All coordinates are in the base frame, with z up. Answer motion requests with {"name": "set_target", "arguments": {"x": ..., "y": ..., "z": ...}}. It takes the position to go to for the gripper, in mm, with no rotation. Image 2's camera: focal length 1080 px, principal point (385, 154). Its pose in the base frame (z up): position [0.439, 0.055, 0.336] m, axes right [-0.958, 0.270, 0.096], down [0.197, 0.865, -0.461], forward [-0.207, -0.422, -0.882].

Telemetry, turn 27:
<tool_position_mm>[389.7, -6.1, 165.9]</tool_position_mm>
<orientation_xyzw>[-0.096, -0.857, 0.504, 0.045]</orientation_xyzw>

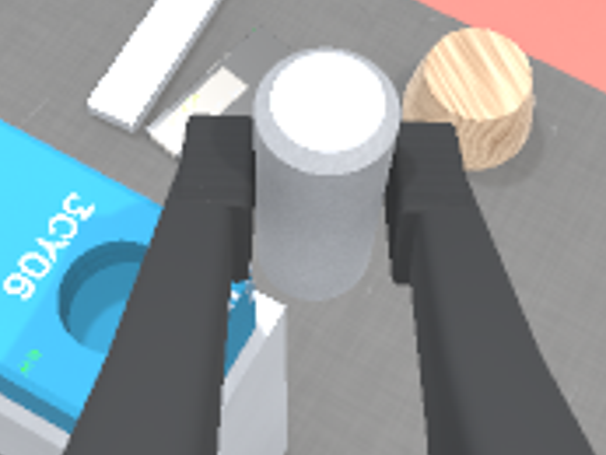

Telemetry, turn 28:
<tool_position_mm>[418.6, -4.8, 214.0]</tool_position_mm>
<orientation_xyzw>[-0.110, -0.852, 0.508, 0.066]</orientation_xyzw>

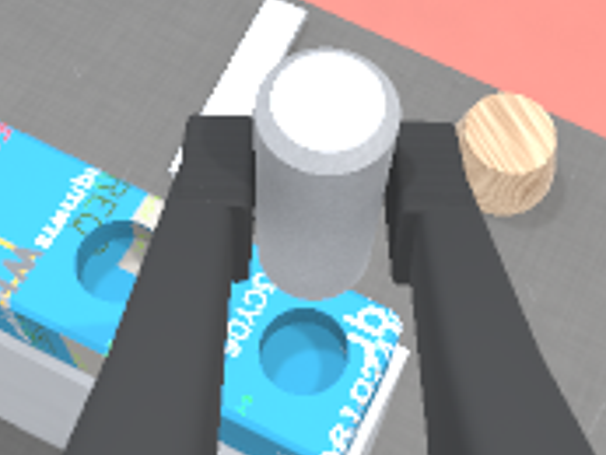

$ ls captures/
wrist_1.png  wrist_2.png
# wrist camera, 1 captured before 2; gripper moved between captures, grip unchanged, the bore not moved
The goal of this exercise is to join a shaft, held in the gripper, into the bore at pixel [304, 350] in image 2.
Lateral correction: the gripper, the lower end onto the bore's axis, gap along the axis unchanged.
{"name": "set_target", "arguments": {"x": 418.6, "y": -4.7, "z": 214.0}}
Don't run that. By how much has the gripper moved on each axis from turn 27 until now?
[28.9, 1.3, 48.1]
